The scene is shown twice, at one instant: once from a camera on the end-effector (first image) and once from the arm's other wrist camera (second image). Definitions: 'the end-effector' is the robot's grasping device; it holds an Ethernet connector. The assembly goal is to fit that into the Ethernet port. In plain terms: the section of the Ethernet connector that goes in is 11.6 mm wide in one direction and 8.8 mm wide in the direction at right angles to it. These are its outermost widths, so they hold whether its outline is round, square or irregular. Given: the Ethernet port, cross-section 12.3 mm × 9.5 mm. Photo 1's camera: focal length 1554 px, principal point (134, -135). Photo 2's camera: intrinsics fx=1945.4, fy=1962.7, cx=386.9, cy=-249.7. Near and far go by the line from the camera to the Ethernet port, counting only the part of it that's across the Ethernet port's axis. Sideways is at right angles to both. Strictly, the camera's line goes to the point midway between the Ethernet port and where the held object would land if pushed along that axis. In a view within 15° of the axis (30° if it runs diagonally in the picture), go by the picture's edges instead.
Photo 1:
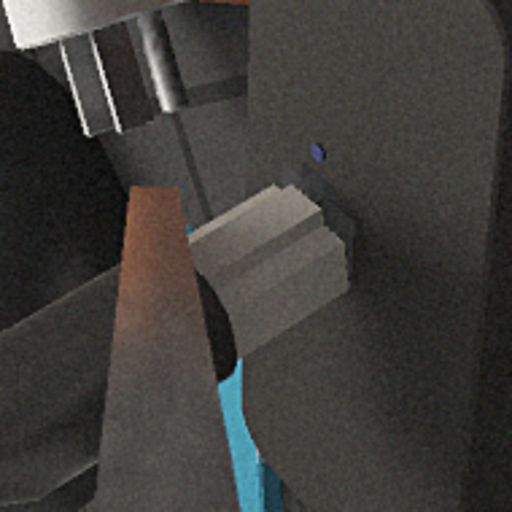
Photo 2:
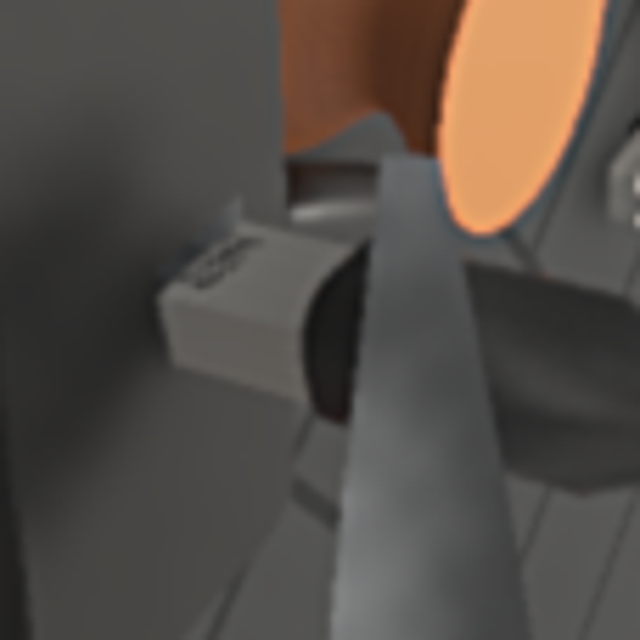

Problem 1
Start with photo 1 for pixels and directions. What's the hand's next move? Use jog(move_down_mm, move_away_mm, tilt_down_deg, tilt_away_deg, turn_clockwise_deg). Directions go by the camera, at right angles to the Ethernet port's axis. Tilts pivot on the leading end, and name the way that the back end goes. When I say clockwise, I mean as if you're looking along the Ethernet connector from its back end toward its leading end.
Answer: jog(-1.4, 1.7, -8, -6, 0)
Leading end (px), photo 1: (312, 234)
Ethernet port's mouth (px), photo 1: (316, 218)
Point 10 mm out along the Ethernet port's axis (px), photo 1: (239, 250)
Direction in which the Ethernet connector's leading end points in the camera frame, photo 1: [0.83, -0.38, 0.41]
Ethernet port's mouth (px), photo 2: (201, 266)
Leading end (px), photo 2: (206, 290)
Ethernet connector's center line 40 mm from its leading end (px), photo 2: (626, 399)
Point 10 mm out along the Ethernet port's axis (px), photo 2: (297, 304)
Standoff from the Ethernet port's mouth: 2.2 mm
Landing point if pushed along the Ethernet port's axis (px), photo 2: (186, 282)
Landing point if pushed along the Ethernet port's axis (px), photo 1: (329, 227)
